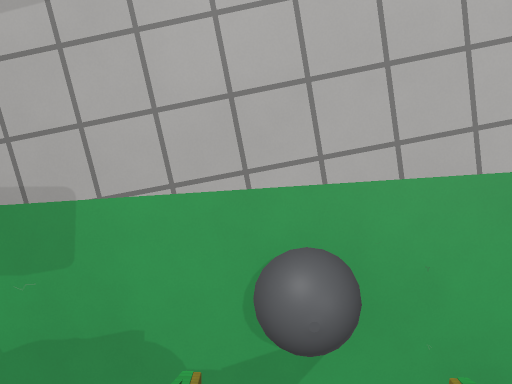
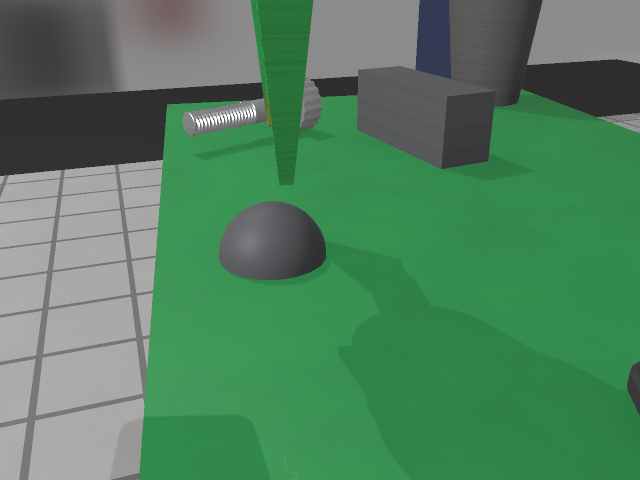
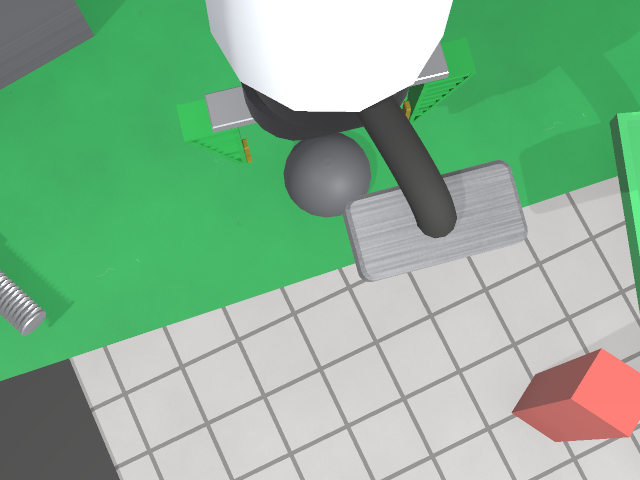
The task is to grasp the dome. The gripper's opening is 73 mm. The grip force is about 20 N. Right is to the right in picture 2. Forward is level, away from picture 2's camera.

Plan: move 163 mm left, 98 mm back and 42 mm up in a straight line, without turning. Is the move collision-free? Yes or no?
Yes
